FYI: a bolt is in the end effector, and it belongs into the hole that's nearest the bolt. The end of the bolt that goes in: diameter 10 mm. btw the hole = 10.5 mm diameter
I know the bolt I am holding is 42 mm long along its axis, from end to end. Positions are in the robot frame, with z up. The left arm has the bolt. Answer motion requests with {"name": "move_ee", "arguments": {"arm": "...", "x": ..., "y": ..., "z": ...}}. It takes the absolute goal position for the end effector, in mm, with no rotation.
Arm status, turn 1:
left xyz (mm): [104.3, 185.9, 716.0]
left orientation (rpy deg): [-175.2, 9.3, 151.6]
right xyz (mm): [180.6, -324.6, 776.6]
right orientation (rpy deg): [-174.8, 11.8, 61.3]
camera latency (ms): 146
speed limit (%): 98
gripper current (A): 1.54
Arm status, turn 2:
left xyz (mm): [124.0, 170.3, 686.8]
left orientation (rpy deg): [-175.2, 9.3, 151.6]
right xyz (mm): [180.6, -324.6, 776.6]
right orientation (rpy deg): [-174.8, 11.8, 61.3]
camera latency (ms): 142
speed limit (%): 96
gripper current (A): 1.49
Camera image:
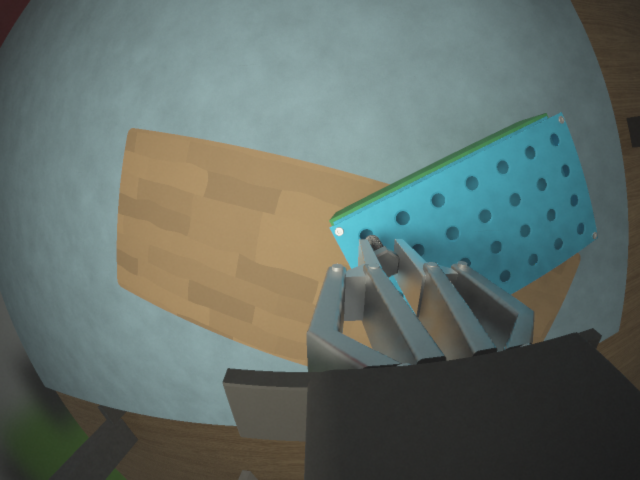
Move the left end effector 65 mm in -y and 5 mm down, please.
{"name": "move_ee", "arguments": {"arm": "left", "x": 124.0, "y": 105.3, "z": 681.8}}
